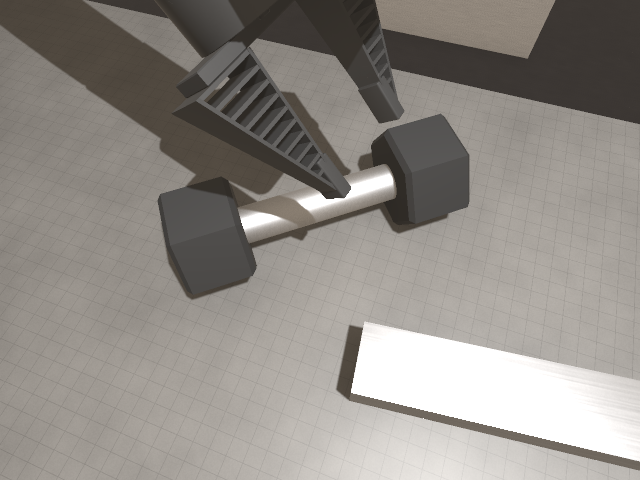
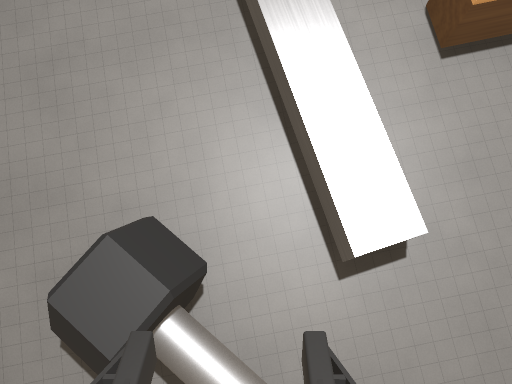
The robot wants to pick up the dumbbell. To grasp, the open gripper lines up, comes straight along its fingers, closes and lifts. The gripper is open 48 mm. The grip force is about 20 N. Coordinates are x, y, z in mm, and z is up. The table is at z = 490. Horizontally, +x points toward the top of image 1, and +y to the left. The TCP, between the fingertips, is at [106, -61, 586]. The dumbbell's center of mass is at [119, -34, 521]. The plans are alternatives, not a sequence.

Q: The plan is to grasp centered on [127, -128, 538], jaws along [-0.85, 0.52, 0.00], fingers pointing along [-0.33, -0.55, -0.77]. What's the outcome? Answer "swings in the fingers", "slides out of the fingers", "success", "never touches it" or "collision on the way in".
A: slides out of the fingers

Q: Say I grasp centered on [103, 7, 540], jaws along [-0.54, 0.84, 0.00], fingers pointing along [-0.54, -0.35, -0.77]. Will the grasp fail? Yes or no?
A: Yes

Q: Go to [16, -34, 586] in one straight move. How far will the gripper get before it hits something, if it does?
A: All the way

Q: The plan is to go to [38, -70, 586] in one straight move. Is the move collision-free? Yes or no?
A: Yes

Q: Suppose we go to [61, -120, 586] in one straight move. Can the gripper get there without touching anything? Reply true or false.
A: true
